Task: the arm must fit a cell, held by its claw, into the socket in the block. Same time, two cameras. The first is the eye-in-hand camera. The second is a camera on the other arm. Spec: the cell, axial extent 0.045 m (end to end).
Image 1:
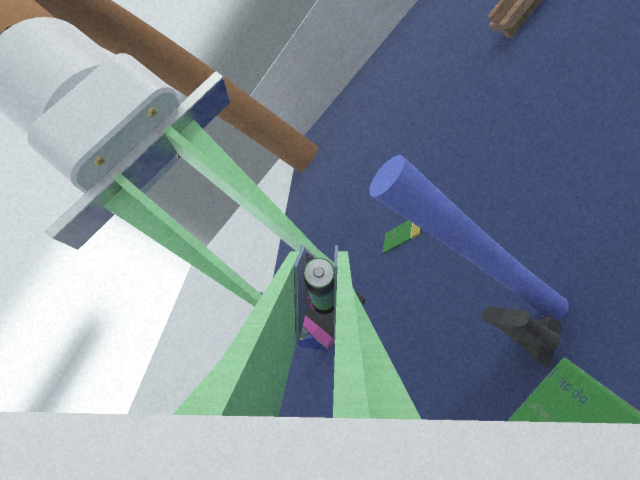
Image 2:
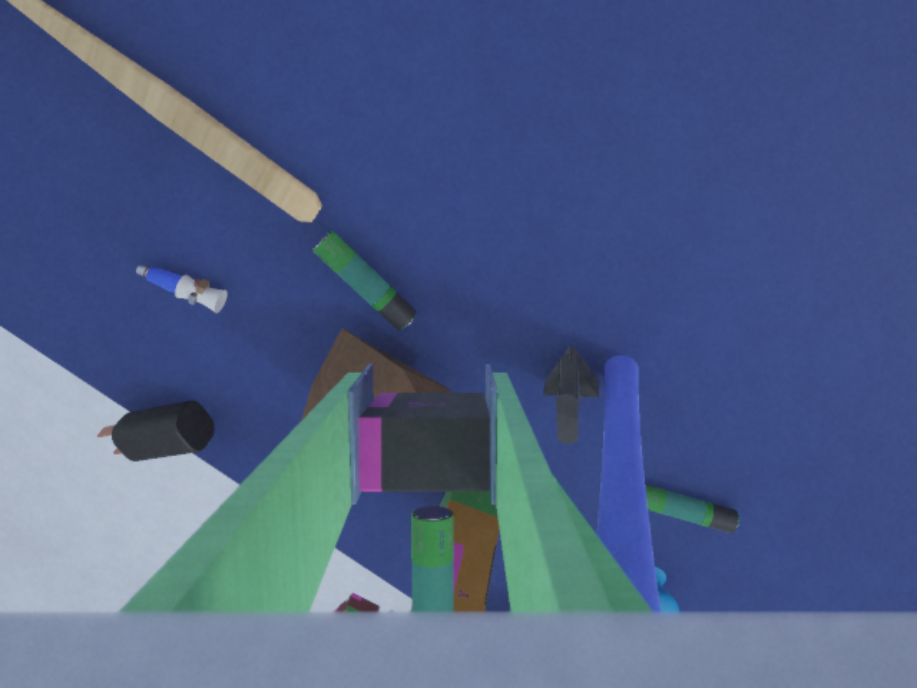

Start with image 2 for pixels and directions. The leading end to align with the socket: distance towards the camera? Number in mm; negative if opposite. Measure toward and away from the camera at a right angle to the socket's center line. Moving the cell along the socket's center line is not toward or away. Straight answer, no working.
0.3
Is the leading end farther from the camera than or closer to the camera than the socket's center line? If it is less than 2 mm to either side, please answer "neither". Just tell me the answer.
neither
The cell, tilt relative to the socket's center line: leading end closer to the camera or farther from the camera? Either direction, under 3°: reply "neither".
neither
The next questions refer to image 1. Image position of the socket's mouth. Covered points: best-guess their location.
[324, 302]
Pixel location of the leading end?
[323, 297]
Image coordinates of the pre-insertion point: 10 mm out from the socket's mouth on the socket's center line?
[323, 298]
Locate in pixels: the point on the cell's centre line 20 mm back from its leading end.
[321, 288]
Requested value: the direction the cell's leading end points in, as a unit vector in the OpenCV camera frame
[0.05, 0.32, 0.95]
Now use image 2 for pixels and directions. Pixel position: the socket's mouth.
[433, 464]
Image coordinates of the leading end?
[432, 512]
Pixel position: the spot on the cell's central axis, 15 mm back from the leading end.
[432, 570]
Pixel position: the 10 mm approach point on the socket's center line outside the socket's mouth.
[433, 504]
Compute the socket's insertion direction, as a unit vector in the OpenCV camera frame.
[0.00, -1.00, -0.07]
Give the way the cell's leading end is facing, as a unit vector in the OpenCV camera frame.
[0.00, -1.00, -0.07]
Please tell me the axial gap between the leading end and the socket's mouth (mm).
12.1
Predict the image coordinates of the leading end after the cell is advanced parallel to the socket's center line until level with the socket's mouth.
[432, 464]
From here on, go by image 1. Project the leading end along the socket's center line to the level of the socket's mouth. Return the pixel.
[324, 303]
